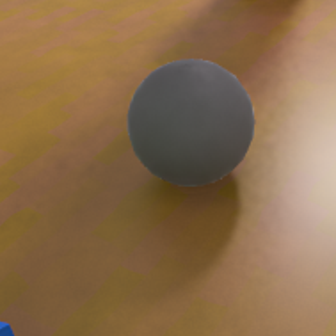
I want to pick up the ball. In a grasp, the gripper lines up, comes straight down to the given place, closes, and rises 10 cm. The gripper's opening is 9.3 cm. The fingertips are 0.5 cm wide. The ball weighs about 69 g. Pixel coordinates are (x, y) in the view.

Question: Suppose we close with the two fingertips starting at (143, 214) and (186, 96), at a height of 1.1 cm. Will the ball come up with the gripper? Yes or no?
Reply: Yes
